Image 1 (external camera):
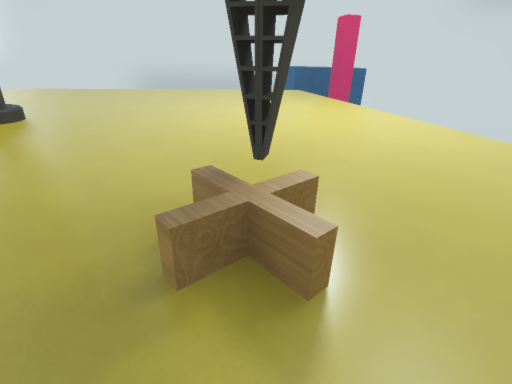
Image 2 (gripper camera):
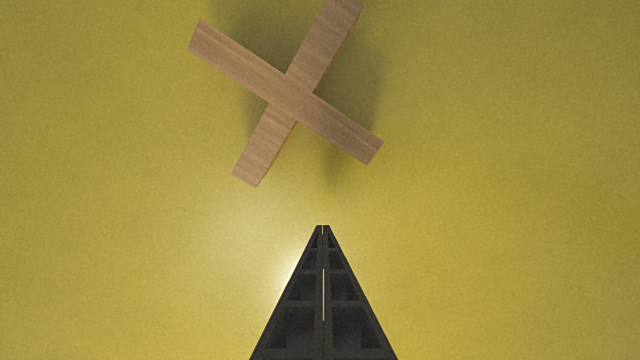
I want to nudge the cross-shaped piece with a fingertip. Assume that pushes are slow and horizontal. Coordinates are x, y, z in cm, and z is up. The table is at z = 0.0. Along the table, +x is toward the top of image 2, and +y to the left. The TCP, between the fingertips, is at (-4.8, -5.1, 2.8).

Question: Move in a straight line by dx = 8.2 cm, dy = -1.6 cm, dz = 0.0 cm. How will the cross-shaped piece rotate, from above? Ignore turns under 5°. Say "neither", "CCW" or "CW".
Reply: CCW

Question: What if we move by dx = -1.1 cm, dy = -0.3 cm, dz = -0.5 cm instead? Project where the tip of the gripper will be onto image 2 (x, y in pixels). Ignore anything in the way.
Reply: (327, 250)

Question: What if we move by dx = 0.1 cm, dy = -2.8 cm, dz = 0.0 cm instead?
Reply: (371, 238)

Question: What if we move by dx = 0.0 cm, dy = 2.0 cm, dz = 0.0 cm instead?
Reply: (288, 238)

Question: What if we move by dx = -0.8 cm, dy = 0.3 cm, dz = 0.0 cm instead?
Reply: (317, 250)

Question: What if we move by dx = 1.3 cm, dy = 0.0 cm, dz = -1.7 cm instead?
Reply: (322, 205)

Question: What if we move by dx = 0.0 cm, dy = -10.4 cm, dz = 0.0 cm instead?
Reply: (506, 239)

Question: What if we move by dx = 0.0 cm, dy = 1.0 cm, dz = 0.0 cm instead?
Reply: (306, 238)
